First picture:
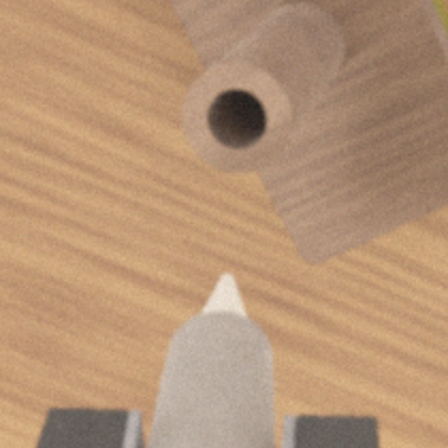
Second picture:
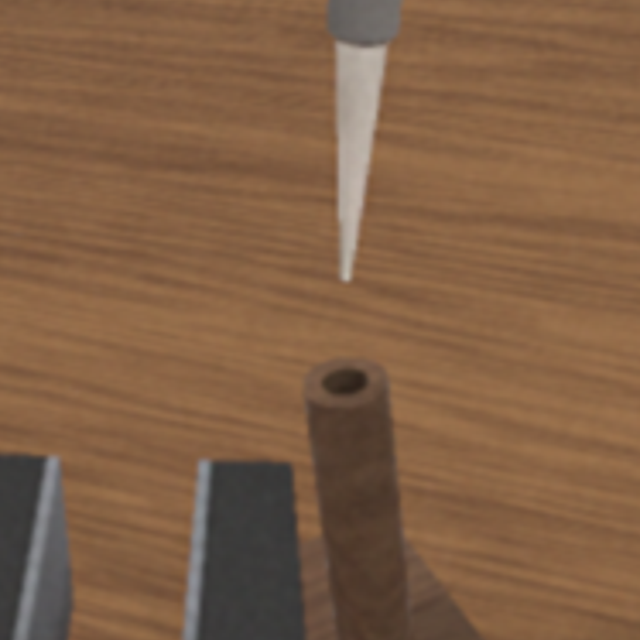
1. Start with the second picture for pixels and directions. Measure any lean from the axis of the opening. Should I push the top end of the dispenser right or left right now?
Left

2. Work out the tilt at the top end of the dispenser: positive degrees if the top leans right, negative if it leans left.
+9°

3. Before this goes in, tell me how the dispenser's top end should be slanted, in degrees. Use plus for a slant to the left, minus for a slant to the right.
+9°

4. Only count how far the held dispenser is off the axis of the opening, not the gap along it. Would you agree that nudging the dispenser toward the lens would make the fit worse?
Yes

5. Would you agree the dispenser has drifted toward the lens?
Yes

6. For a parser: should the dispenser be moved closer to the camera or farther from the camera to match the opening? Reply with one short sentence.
It should be moved farther from the camera.

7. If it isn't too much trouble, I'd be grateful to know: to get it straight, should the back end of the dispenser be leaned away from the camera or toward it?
Toward

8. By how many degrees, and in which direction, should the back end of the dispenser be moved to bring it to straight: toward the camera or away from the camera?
3°, toward the camera

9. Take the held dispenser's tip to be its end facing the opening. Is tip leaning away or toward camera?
toward

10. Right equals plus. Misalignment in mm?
2 mm

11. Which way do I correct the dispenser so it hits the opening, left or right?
left
